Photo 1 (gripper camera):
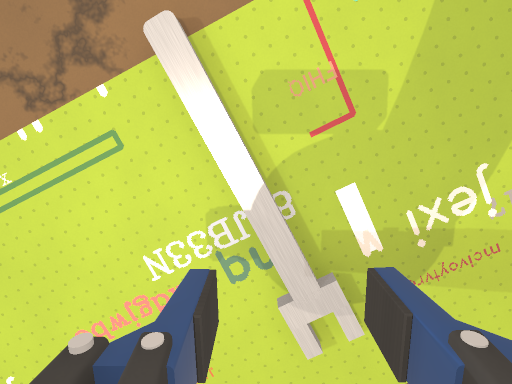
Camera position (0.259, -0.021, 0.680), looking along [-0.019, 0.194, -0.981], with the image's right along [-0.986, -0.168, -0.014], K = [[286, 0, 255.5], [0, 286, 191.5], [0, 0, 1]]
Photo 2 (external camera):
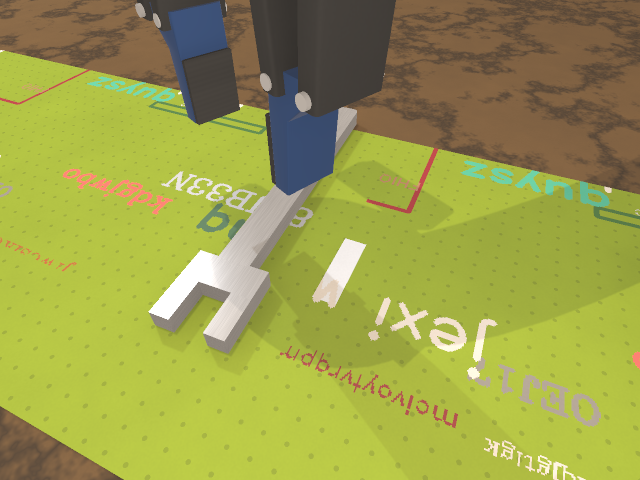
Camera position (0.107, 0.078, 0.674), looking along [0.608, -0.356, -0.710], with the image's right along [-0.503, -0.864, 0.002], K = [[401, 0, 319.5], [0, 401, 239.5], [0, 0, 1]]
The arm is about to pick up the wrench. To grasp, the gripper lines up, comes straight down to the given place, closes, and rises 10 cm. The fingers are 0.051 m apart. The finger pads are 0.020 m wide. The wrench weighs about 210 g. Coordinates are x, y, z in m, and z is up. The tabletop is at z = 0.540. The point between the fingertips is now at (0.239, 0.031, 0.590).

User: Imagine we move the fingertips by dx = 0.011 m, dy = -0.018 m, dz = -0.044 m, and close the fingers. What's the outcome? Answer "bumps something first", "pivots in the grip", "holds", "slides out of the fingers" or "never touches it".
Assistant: holds

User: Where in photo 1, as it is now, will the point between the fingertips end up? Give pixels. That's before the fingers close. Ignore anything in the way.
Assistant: (266, 209)
